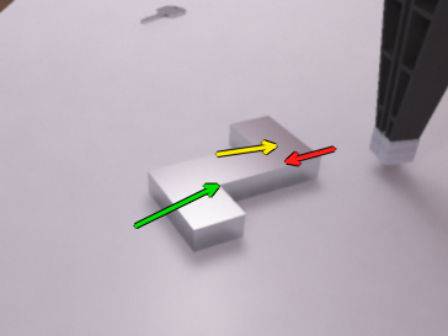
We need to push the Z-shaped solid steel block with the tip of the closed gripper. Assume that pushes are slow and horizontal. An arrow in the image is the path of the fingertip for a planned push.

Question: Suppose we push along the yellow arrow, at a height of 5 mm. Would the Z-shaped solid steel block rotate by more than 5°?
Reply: Yes
